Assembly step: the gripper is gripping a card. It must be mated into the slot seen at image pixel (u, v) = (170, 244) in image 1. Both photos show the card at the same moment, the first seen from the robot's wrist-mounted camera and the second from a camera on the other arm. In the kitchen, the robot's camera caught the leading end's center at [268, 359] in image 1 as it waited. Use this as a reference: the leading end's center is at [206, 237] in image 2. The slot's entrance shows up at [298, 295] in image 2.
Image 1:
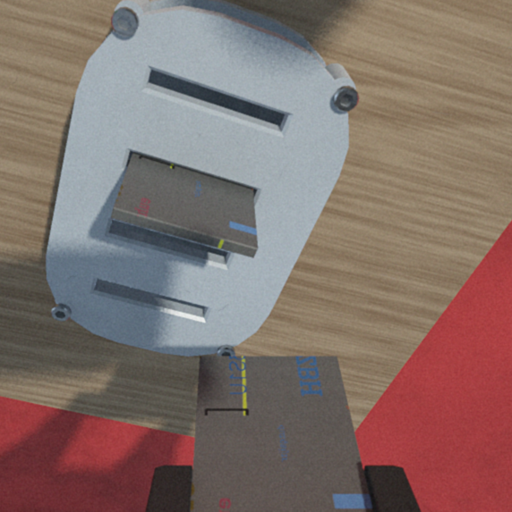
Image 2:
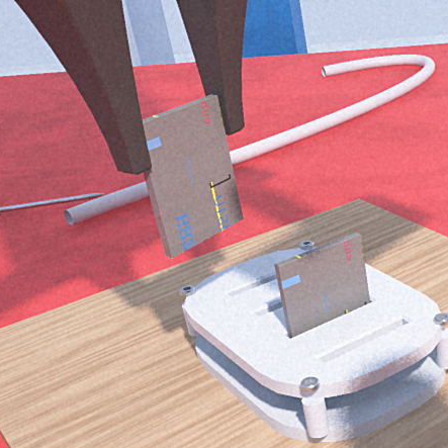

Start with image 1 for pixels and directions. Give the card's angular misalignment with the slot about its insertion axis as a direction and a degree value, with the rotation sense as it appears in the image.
anticlockwise 18.8 deg

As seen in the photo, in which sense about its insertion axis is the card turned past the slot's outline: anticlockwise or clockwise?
anticlockwise

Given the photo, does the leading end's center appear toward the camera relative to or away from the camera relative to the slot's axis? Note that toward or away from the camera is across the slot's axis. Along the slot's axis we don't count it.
Away

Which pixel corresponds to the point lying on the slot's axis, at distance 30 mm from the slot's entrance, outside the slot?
[153, 349]

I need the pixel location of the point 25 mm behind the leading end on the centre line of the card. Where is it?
[279, 492]

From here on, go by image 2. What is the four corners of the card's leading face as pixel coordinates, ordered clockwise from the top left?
[165, 257], [237, 218], [243, 219], [172, 258]

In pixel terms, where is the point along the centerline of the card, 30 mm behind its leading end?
[177, 117]

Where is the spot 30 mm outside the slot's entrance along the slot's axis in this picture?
[279, 192]

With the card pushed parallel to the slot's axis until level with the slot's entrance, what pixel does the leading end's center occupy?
[226, 322]

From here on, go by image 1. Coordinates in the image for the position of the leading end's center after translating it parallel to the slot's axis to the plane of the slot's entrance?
[261, 276]
